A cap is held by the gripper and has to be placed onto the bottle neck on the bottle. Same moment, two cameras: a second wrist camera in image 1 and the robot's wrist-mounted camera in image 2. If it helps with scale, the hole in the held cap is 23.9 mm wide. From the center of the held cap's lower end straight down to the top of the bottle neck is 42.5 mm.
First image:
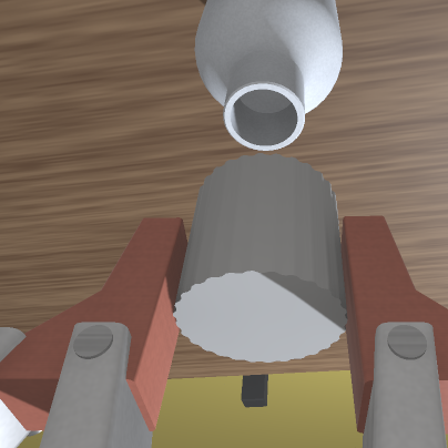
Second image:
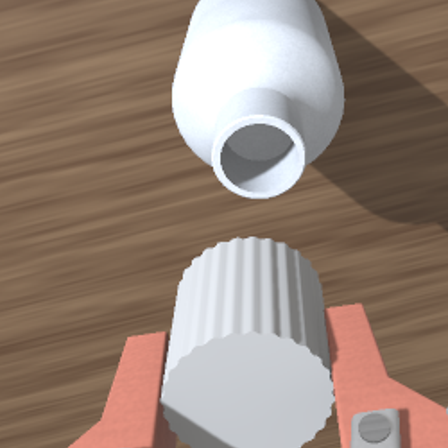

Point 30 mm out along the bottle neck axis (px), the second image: (259, 226)

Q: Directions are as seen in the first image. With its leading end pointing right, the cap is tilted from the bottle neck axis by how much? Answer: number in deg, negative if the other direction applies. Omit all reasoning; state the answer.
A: 0
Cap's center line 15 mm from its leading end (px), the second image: (249, 352)
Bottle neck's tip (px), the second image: (259, 158)
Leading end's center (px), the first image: (267, 207)

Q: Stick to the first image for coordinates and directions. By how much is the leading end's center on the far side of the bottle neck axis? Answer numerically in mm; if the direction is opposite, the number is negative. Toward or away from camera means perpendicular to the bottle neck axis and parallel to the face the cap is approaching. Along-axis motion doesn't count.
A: -8.0

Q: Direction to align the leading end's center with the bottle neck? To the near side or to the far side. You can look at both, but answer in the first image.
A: Far side
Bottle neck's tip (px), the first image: (264, 119)
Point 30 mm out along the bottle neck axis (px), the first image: (258, 193)
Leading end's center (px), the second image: (250, 297)
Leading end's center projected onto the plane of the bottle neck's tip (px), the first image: (273, 94)
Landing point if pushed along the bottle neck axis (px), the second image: (251, 188)
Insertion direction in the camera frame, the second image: [-0.09, -0.41, 0.91]

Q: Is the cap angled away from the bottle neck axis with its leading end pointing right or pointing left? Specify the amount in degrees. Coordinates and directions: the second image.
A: 0°
